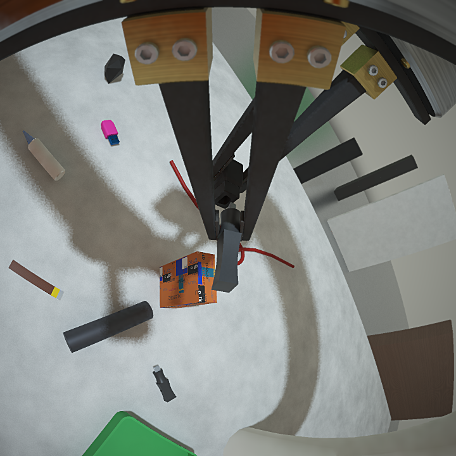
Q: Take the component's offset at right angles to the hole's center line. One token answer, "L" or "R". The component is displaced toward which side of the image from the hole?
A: R

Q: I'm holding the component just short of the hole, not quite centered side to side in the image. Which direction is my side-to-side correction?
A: Leftward.

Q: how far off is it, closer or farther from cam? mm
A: farther, 2.7 mm

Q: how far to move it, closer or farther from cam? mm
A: closer, 2.7 mm

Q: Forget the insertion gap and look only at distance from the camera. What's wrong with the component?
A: Too far from the camera.

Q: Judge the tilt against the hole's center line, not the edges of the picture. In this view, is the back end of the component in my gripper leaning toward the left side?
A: Yes
